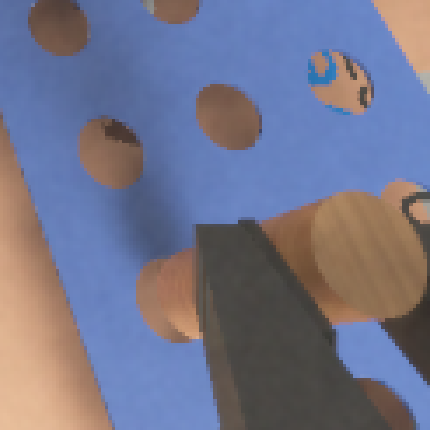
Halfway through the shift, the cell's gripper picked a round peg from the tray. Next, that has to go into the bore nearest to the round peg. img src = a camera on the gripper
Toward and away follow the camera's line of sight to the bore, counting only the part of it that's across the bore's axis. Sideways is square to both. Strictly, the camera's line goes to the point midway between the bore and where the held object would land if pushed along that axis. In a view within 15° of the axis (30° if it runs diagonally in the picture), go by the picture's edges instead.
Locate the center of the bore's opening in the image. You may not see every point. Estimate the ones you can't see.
(172, 299)
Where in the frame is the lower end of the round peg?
(195, 294)
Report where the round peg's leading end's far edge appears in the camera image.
(226, 276)
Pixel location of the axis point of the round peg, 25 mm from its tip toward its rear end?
(243, 282)
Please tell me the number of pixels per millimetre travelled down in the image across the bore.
7.1
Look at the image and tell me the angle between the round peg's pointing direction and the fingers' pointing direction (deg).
36
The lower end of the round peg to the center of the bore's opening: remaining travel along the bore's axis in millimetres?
10.2 mm
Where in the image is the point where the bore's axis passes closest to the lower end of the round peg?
(189, 289)
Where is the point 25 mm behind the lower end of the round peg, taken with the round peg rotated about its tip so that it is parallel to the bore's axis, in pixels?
(243, 267)
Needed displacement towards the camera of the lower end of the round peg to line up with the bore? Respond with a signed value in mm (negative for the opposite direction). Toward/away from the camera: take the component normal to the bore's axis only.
0.5
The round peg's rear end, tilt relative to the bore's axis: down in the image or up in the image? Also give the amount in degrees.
4 degrees down
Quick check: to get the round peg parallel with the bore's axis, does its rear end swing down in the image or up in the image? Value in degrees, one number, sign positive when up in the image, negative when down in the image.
4
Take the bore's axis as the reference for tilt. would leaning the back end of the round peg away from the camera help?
yes
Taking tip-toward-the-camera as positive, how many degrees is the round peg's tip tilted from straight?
-3 degrees
